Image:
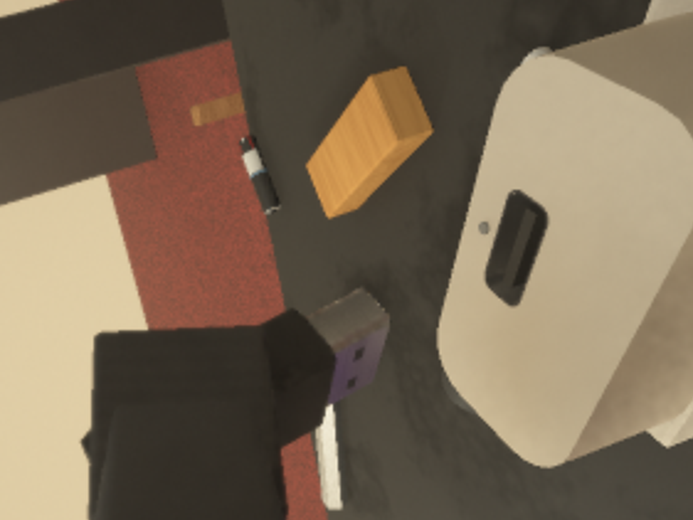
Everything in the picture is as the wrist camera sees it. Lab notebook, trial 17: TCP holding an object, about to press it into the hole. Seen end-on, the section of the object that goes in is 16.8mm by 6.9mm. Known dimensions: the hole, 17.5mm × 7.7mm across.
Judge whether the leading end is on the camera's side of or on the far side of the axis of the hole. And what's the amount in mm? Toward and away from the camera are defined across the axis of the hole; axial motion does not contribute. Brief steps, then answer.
Leading end at (366, 337), hole at (514, 250)
Gap along the axis ≈ 27.5 mm
Pushed straight in, it lands at (532, 278)
Its miss has a component of 8.6 px towards the camera
Scale that way ≈ 4.74 px/mm
Offset = 8.6 / 4.74 = 1.8 mm
Final answer: Camera's side, 1.8 mm
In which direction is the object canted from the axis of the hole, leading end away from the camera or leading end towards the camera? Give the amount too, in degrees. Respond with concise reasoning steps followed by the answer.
Leading end at (366, 337)
10 mm back along its center line: (307, 369)
If it were straight, that would be at (303, 359)
The difference has a component of 0.5 px towards the camera
At about 2.69 px/mm, that's 0.5 / 2.69 = 0.2 mm
Its back end leans asin(0.2 / 10) = 1° that way, so its leading end points away from the camera
Final answer: Away, 1 degree
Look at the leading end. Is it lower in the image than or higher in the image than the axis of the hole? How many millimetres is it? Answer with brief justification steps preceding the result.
Leading end at (366, 337), hole at (514, 250)
Gap along the axis ≈ 27.5 mm
Pushed straight in, it lands at (532, 278)
Its miss has a component of 32.4 px down in the image
Scale that way ≈ 6.72 px/mm
Offset = 32.4 / 6.72 = 4.8 mm
Final answer: Lower, 4.8 mm
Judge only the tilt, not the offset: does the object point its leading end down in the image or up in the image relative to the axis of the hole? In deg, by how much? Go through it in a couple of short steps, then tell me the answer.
Leading end at (366, 337)
10 mm back along its center line: (307, 369)
If it were straight, that would be at (303, 359)
The difference has a component of 10.8 px down in the image
At about 7.13 px/mm, that's 10.8 / 7.13 = 1.5 mm
Its back end leans asin(1.5 / 10) = 9° that way, so its leading end points up in the image
Final answer: Up, 9 degrees
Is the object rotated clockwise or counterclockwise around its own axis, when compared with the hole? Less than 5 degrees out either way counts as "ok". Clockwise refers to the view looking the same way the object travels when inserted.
Clockwise
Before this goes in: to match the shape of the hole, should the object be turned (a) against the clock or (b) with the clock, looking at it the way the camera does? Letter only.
a
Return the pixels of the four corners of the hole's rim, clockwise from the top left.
(512, 187), (550, 213), (515, 309), (483, 281)
